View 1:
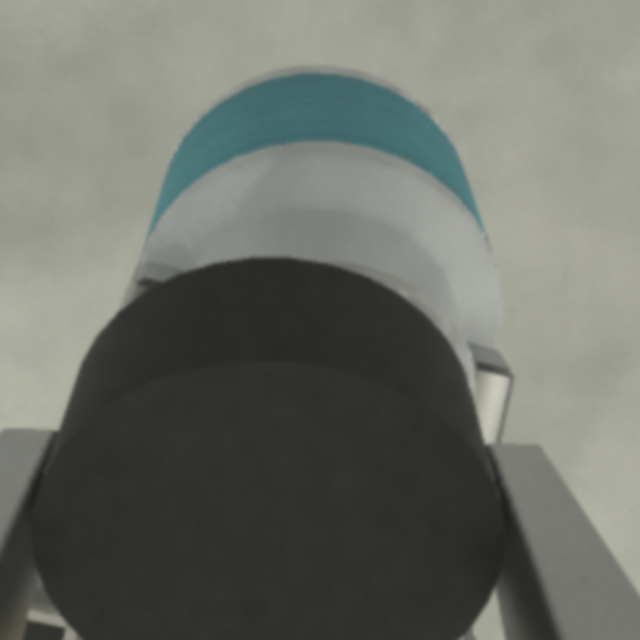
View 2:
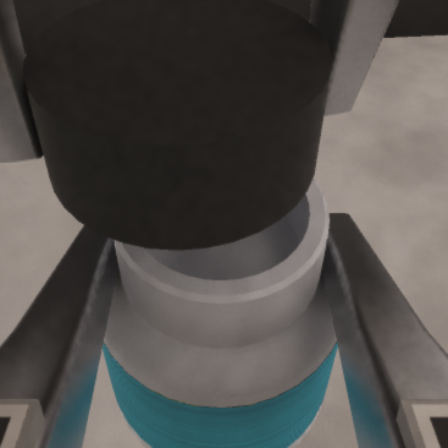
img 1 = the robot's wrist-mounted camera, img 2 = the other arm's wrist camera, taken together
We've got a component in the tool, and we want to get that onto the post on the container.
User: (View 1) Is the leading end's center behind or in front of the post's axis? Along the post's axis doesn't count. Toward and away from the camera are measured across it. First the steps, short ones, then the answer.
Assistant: View 1: leading end at [272, 432], post at [317, 400]
View 2: leading end at [184, 146], post at [220, 204]
Let g be the gap along the axis, d the offset away from view 1's camera, and s the offset to the right in view 1
s ≈ -5.3 mm
In view 1 it looks 3.4 mm out along the axis: 0.6 g + 0.8 d + 0.03 s = 3.4
In view 2 it looks 9.8 mm out along the axis: 0.68 g - 0.7 d + 0.2 s = 9.8
Solving: g = 11.6 mm, d = -4.2 mm
Answer: in front
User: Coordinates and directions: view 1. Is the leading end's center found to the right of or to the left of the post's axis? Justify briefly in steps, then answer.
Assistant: Leading end at [272, 432], post at [317, 400]
Gap along the axis ≈ 11.5 mm
Pushed straight on, it lands at [275, 372]
Its miss has a component of 43.0 px to the left
Scale that way ≈ 8.12 px/mm
Offset = 43.0 / 8.12 = 5.3 mm
Answer: left
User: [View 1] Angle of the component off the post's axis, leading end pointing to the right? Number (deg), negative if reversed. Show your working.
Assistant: Leading end at [272, 432]
10 mm back along its center line: [270, 492]
If it were straight, that would be at [269, 493]
The difference has a component of 0.9 px to the right
At about 9.67 px/mm, that's 0.9 / 9.67 = 0.1 mm
Its rear end leans asin(0.1 / 10) = 1° that way, so its leading end points to the left
Answer: -1
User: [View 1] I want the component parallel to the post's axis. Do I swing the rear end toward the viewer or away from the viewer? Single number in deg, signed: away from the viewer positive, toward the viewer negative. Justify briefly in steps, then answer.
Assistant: If it were straight, the component would be seen about 39° from end-on
It's seen about 38° from end-on
Its rear end leans 39 - 38 = 1° toward the viewer, so its leading end points away from the viewer
Answer: 1
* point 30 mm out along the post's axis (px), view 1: [320, 585]
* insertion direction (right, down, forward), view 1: [0.02, -0.52, 0.86]
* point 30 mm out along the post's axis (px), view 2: [220, 61]
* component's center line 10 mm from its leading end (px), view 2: [182, 97]
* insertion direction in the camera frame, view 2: [0.00, 0.79, 0.61]
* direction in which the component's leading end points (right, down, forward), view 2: [-0.01, 0.80, 0.60]
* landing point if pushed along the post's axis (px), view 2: [186, 193]
